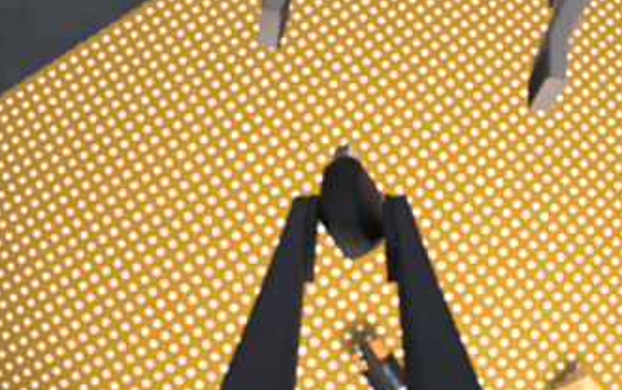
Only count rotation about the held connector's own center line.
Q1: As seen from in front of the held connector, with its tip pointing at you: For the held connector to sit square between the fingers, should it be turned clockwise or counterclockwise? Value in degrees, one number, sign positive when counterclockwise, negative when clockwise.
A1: 31
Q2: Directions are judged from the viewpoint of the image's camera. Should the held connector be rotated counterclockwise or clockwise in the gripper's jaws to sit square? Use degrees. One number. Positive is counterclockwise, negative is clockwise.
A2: -31
